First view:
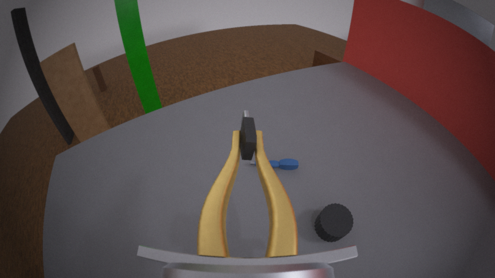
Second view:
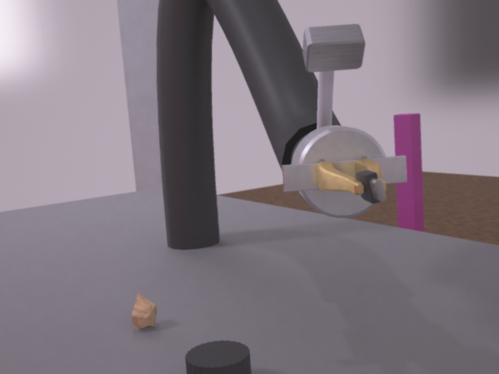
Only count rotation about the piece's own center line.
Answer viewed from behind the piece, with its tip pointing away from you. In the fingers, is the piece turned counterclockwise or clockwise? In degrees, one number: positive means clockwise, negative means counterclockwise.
+11
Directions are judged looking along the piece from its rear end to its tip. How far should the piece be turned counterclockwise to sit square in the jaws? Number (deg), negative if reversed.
+11
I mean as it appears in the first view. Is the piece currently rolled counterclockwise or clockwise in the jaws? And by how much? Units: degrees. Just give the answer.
Clockwise, 11°
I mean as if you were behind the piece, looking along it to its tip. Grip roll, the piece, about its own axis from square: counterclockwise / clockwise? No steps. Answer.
Clockwise
